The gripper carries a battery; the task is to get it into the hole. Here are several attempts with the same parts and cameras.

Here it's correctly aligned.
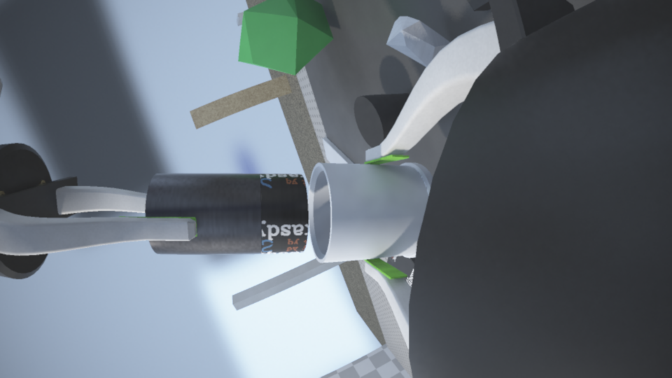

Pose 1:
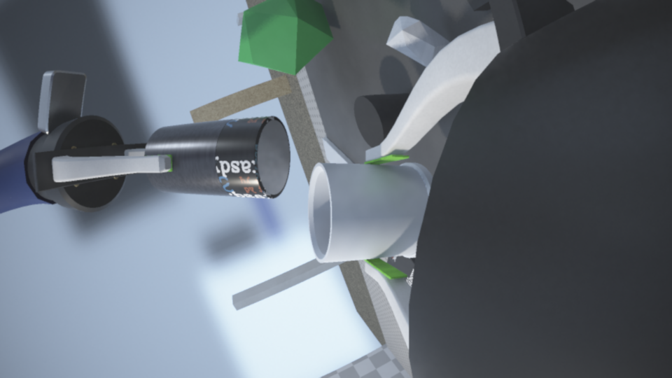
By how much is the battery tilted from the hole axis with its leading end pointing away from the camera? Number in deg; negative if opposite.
-30
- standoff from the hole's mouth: 0.0186 m

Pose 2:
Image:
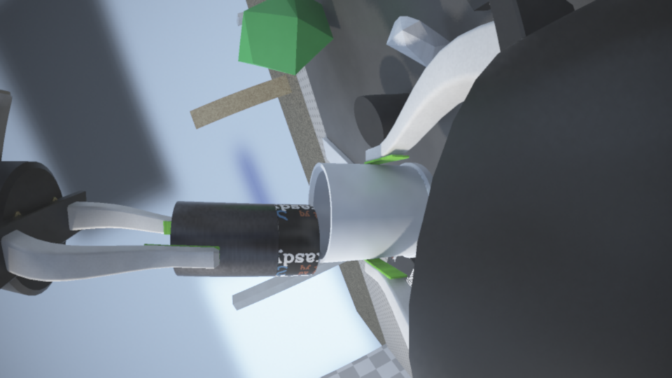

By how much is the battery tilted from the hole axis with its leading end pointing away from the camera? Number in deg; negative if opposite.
3
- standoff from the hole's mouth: 0.0011 m

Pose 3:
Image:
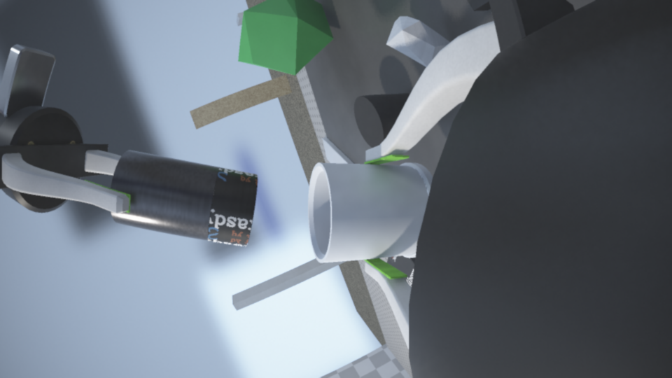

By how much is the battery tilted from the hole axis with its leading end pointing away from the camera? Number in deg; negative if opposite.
5
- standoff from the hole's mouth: 0.0281 m

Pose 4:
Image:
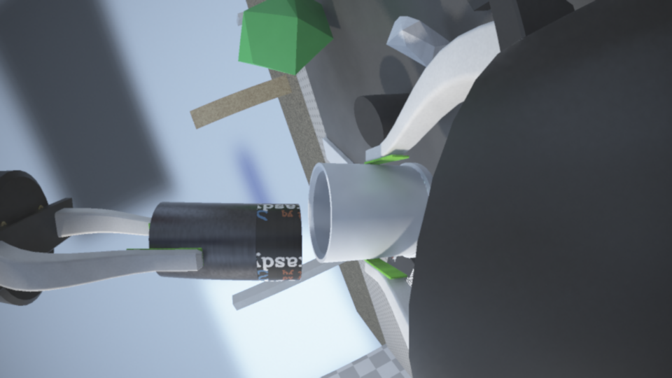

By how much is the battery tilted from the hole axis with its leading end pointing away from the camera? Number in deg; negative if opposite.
-5
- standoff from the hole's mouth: 0.0079 m

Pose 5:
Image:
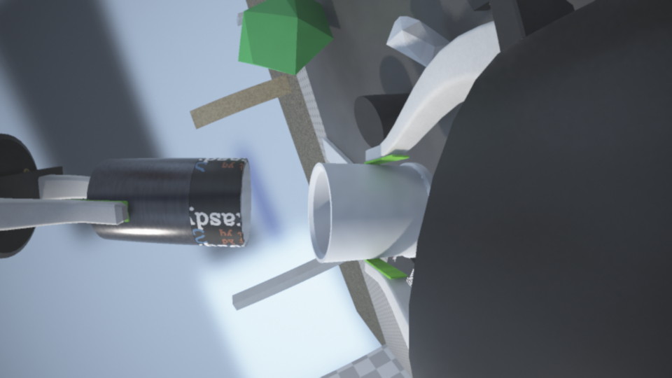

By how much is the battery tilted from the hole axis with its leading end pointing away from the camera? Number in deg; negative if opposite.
-7
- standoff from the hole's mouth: 0.0298 m

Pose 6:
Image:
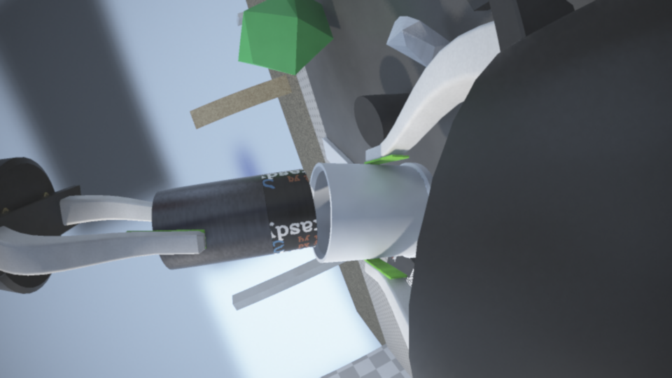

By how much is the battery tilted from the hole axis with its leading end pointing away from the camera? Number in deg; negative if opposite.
-2
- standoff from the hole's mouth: 0.0046 m

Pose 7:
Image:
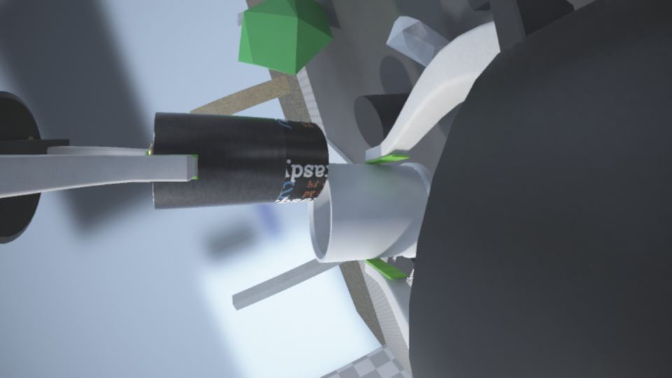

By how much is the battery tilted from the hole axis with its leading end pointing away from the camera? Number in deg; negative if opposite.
18
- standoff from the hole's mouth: 0.0050 m
